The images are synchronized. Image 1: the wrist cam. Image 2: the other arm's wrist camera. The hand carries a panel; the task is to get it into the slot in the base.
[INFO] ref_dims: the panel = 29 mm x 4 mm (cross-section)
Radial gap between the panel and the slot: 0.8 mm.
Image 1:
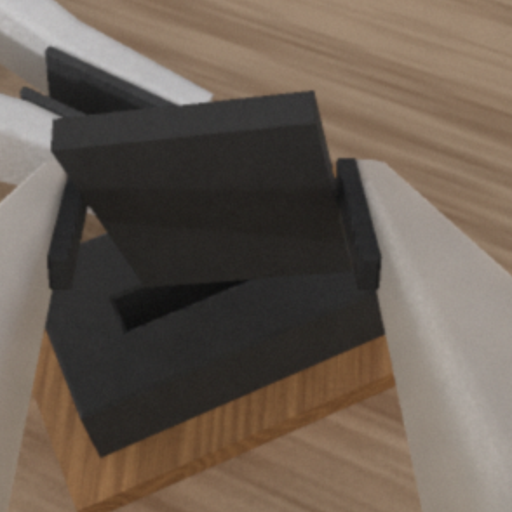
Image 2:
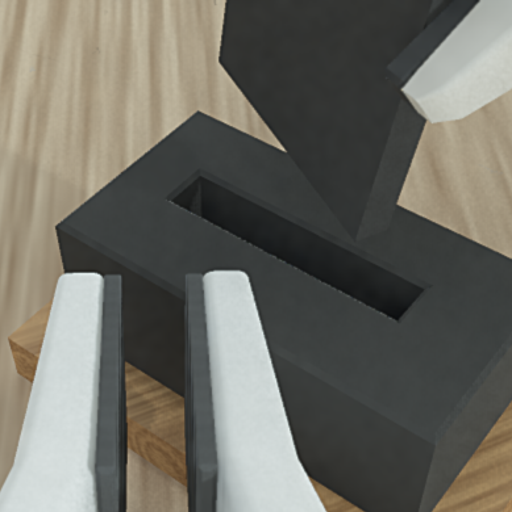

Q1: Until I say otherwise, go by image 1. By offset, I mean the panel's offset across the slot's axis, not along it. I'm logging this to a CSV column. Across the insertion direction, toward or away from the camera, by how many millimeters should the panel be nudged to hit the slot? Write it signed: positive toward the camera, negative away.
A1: -3.7
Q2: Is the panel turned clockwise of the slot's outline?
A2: Yes.
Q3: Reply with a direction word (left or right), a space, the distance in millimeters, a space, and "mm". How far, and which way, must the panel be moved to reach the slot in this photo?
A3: left 4.6 mm
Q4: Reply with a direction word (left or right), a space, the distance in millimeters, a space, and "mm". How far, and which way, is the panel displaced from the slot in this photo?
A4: right 4.6 mm
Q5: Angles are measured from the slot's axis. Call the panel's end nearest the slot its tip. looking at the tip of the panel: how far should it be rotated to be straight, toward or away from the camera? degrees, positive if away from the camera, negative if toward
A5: -2°
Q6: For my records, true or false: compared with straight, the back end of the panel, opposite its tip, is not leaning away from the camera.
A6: True
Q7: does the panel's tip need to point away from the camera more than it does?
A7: no
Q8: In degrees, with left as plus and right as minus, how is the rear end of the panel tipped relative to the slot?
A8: +8°
